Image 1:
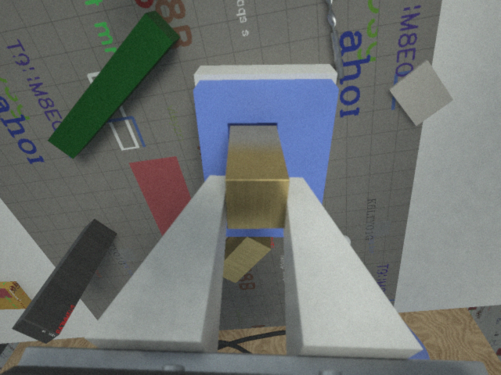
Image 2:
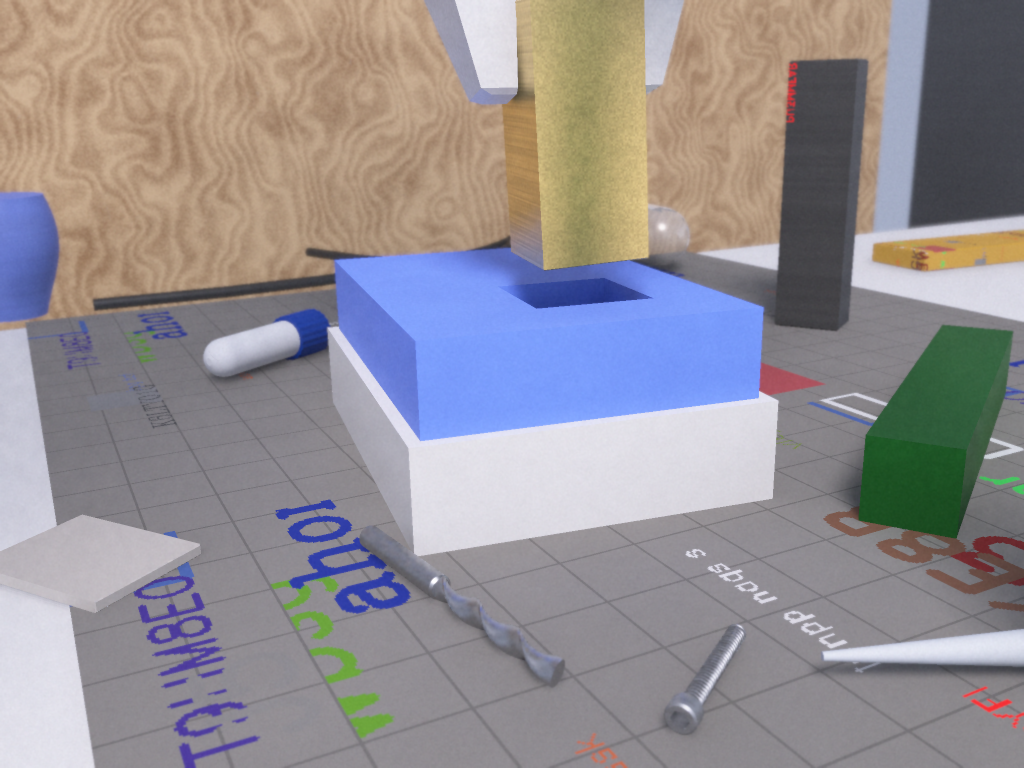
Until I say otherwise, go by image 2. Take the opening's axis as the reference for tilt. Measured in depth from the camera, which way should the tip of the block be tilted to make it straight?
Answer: Toward the camera
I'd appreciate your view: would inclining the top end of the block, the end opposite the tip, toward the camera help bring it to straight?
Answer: No
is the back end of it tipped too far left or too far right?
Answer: left
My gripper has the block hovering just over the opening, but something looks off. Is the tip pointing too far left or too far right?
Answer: Too far right.
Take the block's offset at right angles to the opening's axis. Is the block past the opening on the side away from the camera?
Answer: No
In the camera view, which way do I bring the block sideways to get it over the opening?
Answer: To the left
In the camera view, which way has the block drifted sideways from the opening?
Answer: To the right
